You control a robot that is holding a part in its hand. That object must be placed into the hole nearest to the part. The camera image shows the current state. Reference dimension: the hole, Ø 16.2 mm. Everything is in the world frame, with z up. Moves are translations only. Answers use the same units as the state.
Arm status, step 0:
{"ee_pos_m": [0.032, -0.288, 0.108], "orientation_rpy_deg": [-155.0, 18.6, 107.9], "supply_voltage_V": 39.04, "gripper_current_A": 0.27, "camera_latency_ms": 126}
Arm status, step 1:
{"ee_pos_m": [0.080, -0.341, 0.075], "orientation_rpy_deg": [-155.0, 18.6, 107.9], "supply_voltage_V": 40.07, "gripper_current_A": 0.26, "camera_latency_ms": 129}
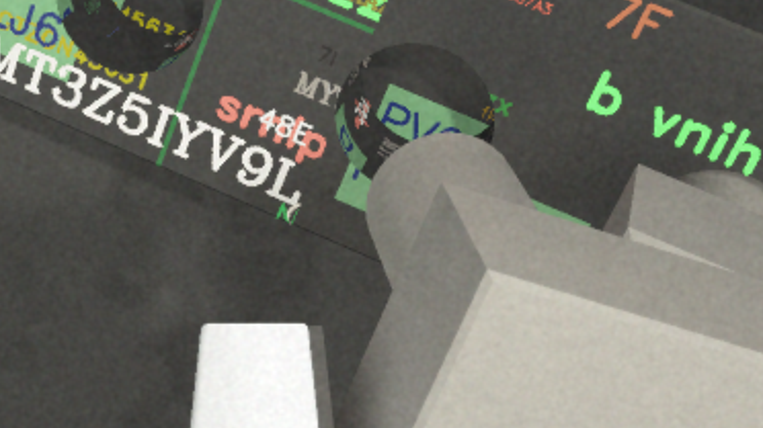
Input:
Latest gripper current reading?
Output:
0.26 A
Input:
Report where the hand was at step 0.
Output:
[0.032, -0.288, 0.108]
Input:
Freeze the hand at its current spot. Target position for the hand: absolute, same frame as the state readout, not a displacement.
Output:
[0.080, -0.341, 0.075]
